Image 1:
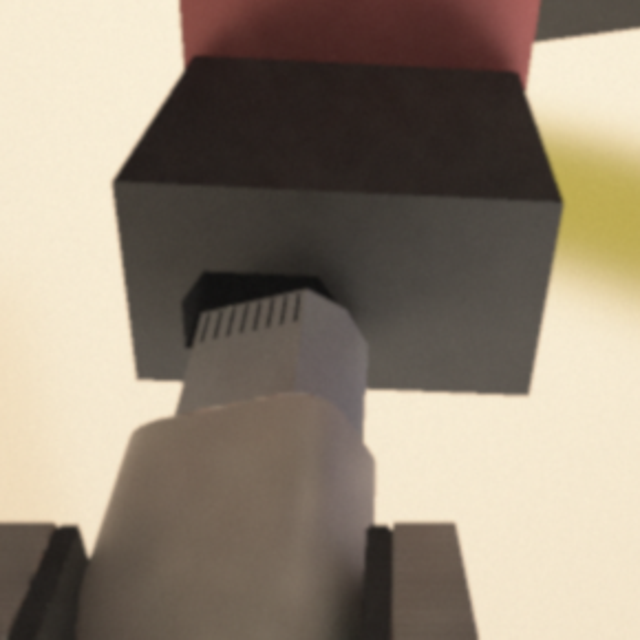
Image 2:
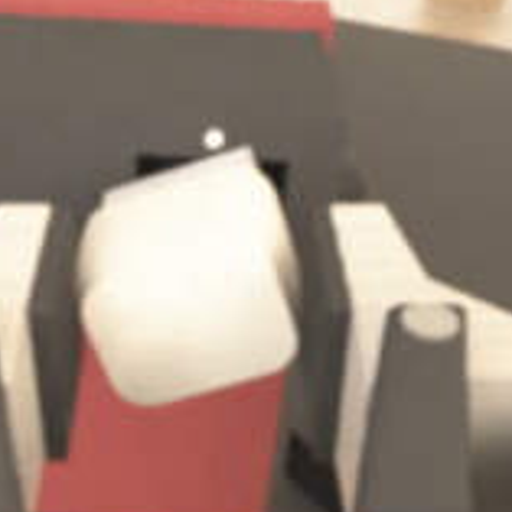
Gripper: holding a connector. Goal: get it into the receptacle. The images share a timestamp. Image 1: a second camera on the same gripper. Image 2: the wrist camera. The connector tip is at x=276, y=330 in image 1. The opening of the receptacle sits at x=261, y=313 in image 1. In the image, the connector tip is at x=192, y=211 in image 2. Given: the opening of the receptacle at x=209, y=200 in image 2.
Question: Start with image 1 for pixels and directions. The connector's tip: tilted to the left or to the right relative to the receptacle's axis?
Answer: left

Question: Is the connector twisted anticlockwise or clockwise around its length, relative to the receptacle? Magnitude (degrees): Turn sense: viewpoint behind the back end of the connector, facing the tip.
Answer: 22.2° anticlockwise

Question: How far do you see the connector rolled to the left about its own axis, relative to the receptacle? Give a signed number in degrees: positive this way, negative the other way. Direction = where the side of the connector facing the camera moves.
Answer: +22.2

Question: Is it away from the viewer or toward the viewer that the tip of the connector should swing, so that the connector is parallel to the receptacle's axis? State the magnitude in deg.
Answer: 8.1° away

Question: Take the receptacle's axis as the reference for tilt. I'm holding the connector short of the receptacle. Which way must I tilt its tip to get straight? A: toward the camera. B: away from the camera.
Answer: B

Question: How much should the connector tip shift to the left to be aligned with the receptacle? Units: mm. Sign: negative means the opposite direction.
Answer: +2

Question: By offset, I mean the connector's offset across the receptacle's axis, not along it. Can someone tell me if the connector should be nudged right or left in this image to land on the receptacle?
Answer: It should be nudged left.
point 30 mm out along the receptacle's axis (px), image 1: x=190, y=609
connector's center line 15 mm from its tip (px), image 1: x=252, y=468
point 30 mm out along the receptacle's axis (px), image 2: x=212, y=340
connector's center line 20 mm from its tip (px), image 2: x=191, y=278
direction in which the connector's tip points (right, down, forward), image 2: [0.00, -0.45, 0.89]
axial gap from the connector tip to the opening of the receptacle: 3 mm
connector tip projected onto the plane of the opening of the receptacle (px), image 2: x=192, y=201
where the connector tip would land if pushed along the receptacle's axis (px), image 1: x=279, y=313
